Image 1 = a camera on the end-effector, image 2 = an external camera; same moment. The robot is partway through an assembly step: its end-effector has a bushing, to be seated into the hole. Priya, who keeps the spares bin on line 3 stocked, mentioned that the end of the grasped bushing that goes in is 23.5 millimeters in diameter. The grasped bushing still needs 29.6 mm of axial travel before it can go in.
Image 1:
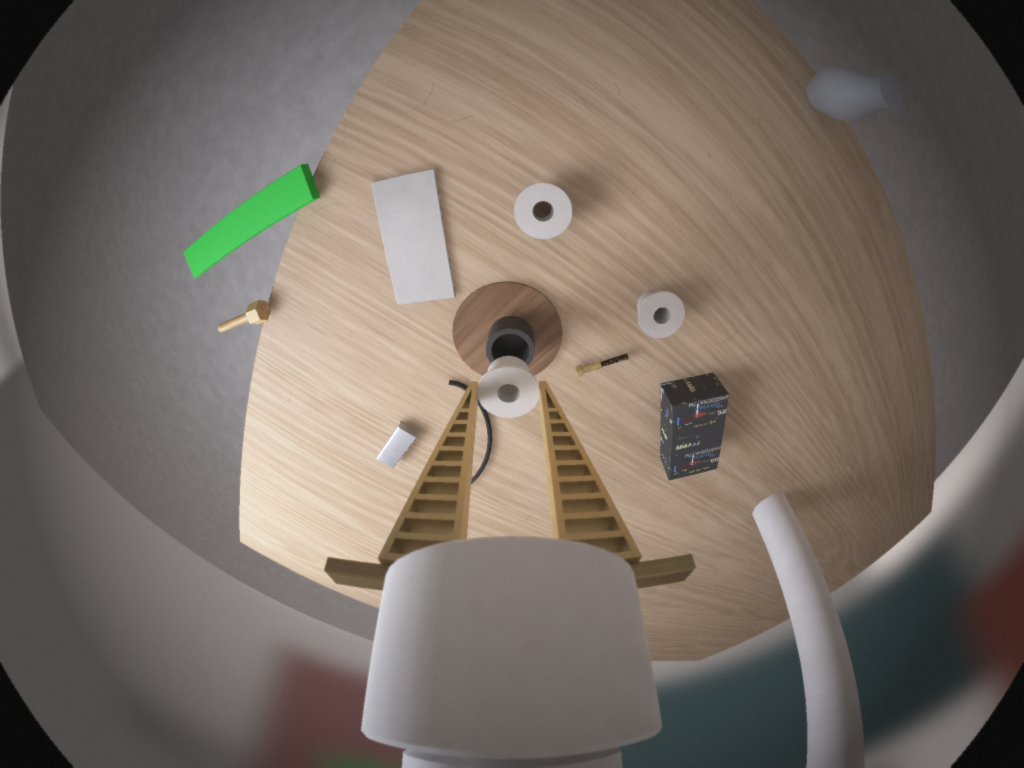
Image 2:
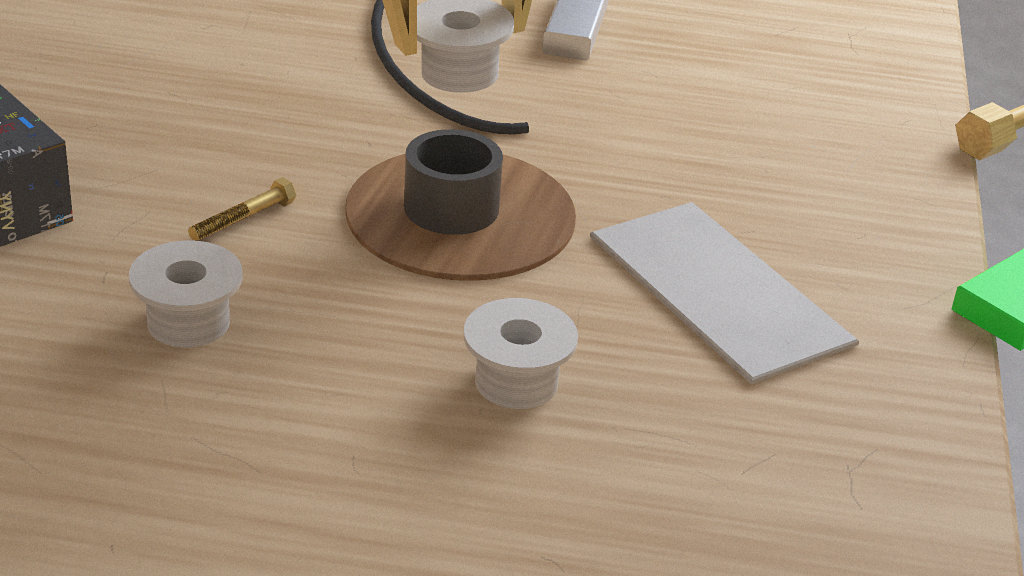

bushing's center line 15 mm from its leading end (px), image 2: [460, 29]
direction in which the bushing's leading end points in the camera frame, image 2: [-0.03, 0.80, 0.60]
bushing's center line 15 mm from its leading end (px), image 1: [508, 390]
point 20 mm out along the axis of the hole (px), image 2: [457, 98]
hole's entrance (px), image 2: [454, 154]
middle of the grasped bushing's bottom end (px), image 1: [508, 374]
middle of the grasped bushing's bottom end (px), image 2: [460, 73]
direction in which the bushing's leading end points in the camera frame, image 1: [-0.01, -0.55, 0.83]
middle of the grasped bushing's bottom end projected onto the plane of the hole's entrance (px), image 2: [455, 156]
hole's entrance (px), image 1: [510, 351]

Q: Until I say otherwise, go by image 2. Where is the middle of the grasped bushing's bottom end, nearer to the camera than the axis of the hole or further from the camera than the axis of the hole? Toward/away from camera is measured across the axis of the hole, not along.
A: nearer

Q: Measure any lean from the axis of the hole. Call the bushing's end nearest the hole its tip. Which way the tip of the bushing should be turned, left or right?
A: It should be turned to the left.

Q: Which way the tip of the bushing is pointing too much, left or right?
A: It points too much to the right.
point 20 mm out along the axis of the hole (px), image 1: [509, 367]
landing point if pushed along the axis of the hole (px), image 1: [510, 349]
